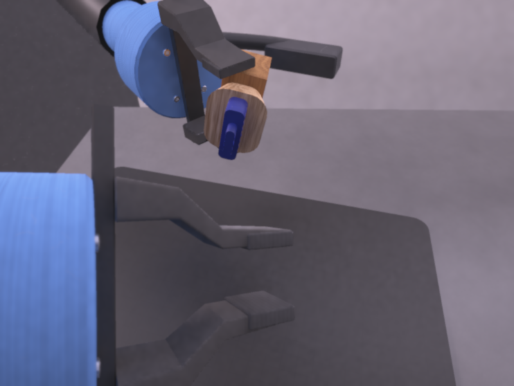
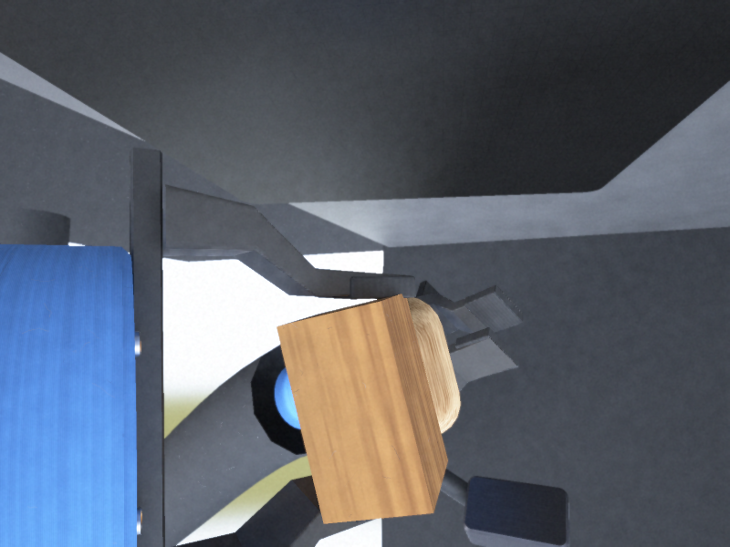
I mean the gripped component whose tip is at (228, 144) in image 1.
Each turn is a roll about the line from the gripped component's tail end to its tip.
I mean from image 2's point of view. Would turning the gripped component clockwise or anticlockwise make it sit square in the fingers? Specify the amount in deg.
12.8 degrees clockwise

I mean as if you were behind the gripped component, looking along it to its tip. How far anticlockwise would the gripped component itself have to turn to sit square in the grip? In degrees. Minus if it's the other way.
-12.8

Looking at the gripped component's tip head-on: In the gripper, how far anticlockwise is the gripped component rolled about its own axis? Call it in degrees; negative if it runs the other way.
-12.8
